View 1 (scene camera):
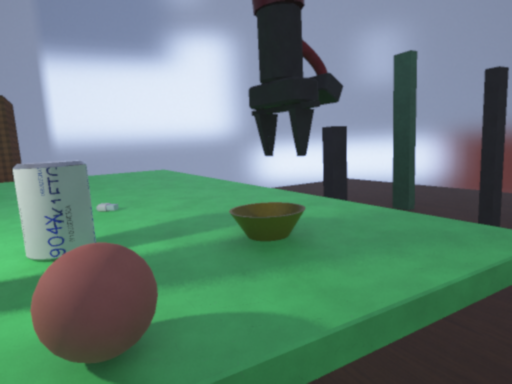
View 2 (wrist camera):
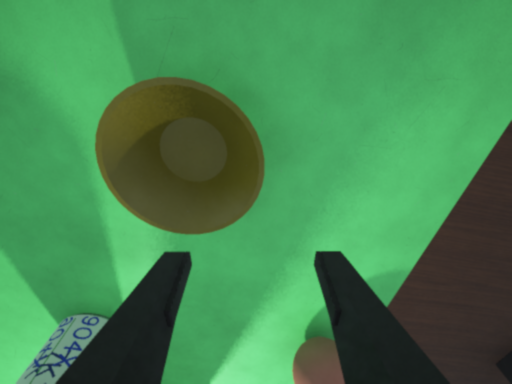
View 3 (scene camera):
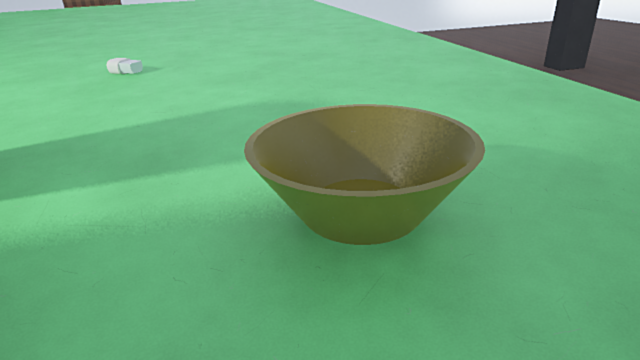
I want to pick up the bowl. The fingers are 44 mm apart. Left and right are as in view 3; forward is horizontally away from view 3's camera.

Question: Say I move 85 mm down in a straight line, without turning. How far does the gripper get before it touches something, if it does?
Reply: All the way
